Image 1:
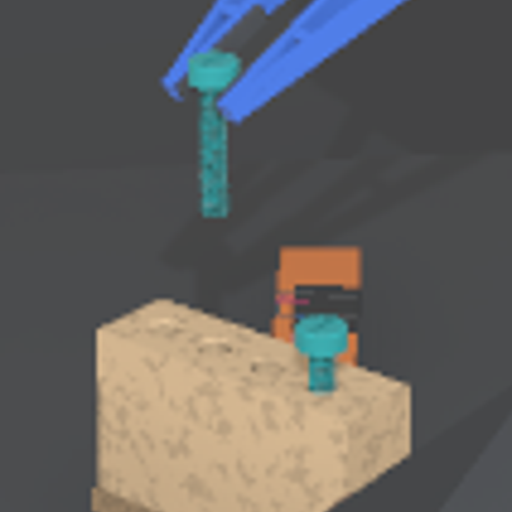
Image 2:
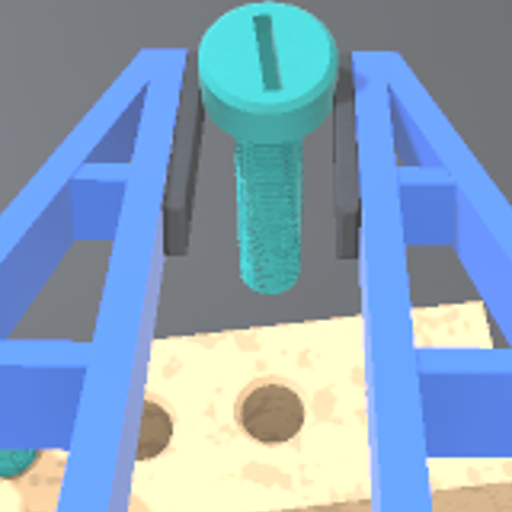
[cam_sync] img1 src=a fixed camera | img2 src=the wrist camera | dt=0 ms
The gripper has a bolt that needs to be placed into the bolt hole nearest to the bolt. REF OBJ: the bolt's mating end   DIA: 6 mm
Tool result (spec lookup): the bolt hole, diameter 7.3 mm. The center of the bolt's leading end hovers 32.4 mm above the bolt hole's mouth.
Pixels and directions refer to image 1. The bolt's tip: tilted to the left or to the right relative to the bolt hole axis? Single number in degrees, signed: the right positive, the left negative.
0
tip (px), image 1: x=215, y=211
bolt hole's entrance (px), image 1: x=215, y=346
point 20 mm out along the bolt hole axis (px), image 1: x=214, y=263
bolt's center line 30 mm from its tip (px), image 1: x=213, y=83
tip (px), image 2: x=270, y=269
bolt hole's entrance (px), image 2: x=272, y=410
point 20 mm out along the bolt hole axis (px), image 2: x=271, y=327
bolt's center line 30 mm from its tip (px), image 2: x=268, y=91
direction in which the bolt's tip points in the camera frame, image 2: [0.02, 0.59, 0.80]
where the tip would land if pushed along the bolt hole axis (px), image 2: x=272, y=412
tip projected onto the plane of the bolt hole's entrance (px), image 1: x=216, y=346
